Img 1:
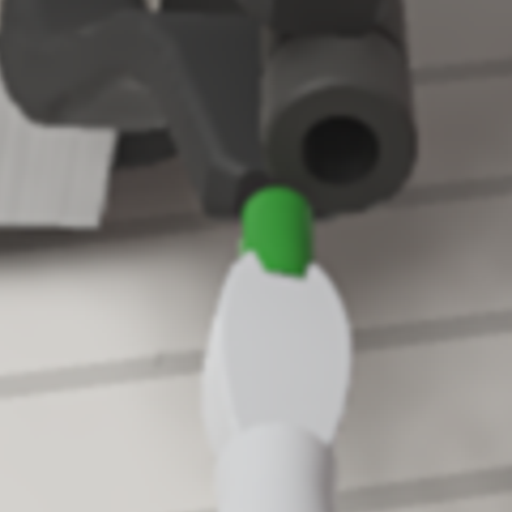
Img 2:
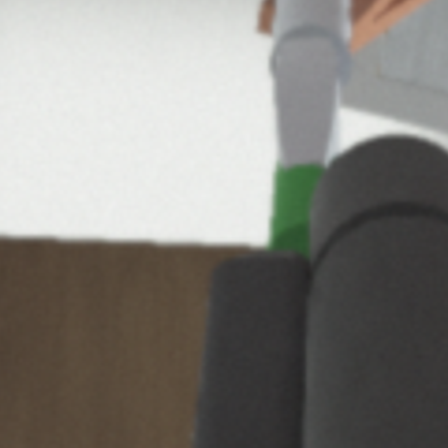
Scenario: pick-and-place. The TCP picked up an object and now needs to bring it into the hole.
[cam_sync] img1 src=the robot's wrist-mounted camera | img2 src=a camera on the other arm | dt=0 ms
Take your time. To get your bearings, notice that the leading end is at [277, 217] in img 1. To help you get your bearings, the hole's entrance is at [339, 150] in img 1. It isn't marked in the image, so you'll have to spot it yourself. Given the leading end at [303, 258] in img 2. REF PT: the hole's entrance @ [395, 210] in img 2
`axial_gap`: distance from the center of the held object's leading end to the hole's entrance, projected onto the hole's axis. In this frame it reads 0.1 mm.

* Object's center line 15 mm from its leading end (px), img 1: [277, 348]
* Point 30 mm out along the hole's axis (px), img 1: [352, 428]
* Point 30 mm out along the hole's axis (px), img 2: [376, 15]
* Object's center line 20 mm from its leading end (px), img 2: [309, 105]
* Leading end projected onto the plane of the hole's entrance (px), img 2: [303, 259]
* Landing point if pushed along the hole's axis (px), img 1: [277, 216]
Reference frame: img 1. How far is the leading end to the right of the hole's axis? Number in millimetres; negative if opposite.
-3.9
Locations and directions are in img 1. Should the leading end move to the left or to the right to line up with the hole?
Right
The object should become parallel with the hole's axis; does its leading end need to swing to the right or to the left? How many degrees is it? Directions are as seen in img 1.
0°
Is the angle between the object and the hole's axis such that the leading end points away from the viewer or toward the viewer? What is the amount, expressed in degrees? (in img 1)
0°
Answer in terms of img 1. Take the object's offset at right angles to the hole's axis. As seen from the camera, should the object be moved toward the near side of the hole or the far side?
near
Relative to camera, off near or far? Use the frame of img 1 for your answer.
Far
